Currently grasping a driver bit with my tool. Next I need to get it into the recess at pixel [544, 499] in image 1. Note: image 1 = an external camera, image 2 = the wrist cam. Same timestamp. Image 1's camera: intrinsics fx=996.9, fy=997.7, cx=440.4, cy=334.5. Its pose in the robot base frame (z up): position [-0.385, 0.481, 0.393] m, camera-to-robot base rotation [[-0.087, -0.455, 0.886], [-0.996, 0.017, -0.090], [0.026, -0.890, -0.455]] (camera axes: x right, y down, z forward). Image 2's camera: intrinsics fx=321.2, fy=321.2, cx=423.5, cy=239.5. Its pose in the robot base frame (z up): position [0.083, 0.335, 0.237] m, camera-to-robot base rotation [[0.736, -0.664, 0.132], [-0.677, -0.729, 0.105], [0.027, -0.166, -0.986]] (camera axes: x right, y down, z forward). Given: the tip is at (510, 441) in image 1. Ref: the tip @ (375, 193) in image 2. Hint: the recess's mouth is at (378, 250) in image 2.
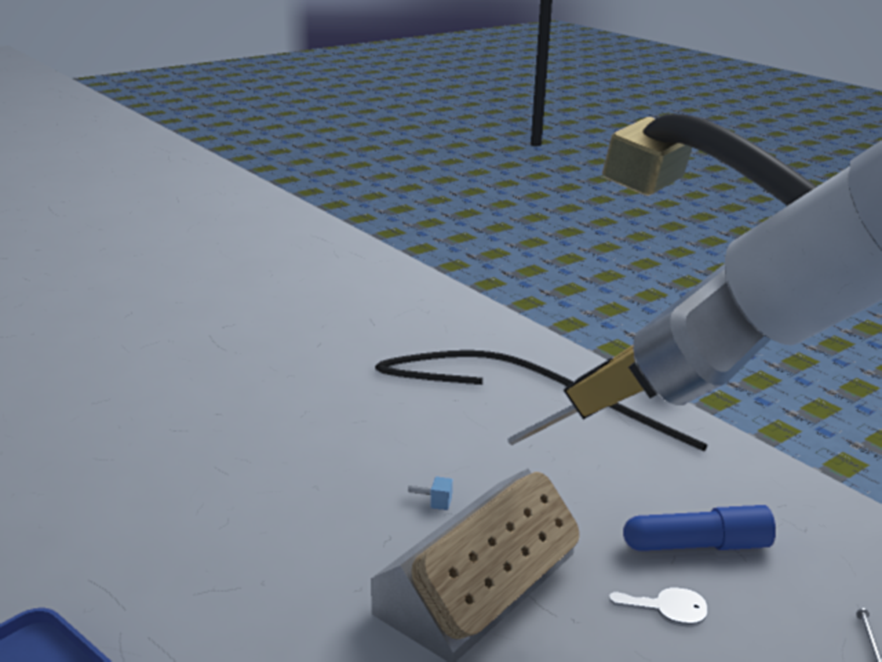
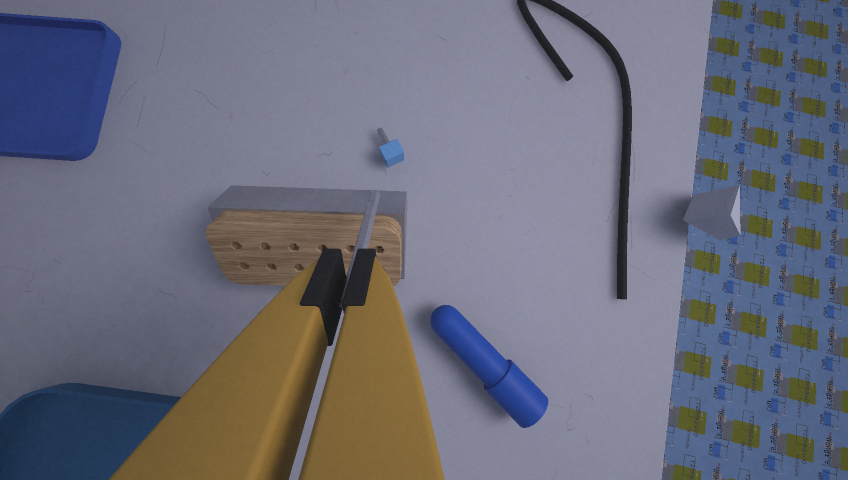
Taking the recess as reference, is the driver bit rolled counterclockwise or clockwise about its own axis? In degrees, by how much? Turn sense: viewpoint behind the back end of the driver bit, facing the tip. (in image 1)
Unclear from this view: probably between 21 deg clockwise and 11 deg counterclockwise. I'd look again from closer, or from another side.
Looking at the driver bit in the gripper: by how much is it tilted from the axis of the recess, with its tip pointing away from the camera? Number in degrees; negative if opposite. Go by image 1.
0
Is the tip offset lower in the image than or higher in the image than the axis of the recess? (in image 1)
Higher
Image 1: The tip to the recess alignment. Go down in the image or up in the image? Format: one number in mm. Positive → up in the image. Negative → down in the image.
-39.0
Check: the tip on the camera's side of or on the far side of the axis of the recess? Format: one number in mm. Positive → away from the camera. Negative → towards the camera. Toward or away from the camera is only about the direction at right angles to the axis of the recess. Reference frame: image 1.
-5.4
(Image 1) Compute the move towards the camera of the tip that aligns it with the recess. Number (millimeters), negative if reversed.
-5.4
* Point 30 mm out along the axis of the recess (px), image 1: (578, 483)
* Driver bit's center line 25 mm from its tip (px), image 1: (537, 427)
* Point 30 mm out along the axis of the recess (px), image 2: (372, 284)
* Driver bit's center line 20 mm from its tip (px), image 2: (370, 213)
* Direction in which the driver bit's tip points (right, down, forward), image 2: [0.00, -0.59, 0.80]
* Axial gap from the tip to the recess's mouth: 1.5 mm
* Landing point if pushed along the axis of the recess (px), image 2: (375, 192)
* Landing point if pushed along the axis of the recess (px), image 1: (509, 442)
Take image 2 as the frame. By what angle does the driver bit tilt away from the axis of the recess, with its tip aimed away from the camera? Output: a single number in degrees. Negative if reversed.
-1
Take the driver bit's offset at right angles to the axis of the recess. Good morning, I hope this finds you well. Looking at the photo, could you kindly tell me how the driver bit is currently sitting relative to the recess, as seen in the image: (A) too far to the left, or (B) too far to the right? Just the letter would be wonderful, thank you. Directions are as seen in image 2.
A
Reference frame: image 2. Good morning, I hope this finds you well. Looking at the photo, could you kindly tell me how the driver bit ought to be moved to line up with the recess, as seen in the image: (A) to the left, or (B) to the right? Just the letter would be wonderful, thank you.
B
